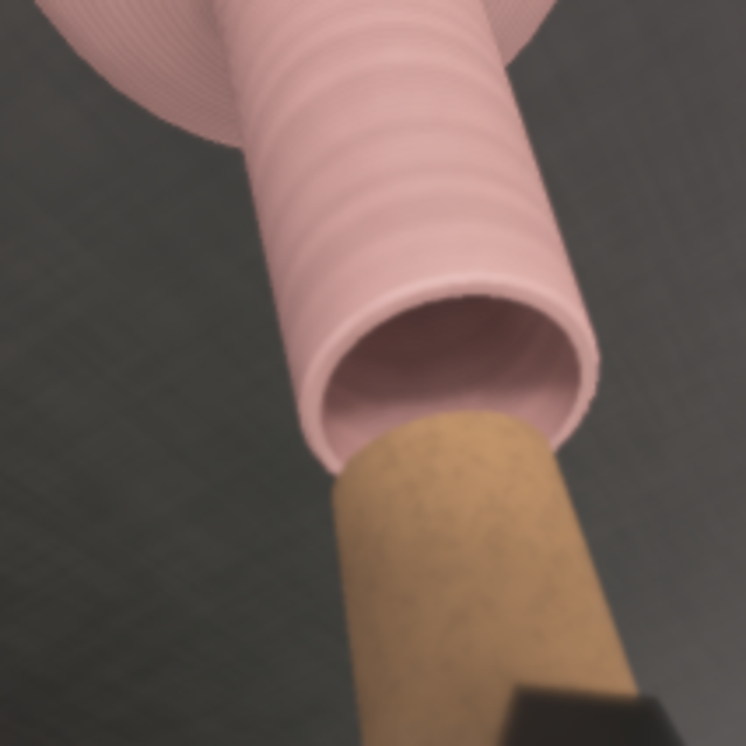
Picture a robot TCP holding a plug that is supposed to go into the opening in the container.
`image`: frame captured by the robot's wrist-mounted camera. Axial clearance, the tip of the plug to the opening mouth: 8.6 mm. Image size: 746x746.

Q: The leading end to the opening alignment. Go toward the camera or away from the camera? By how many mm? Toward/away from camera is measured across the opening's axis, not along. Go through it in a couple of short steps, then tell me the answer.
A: Leading end at (443, 482), opening at (452, 403)
Gap along the axis ≈ 8.6 mm
Pushed straight in, it lands at (416, 378)
Its miss has a component of 34.0 px toward the camera
Scale that way ≈ 10.74 px/mm
Offset = 34.0 / 10.74 = 3.2 mm
Final answer: away, 3.2 mm
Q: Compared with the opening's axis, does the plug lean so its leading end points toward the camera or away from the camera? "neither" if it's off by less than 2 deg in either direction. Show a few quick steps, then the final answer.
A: If it were straight, the plug would be seen about 52° from end-on
It's seen about 59° from end-on
Its back end leans 59 - 52 = 7° away from the camera, so its leading end points toward the camera
Final answer: toward
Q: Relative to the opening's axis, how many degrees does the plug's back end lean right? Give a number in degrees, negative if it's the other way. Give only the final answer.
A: -1
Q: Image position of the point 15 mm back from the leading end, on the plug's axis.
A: (494, 697)
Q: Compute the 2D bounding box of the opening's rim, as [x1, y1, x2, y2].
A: [320, 294, 581, 492]
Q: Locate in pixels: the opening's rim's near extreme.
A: (427, 301)
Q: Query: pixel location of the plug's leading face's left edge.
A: (335, 510)
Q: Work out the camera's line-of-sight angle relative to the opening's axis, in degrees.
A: 48 deg
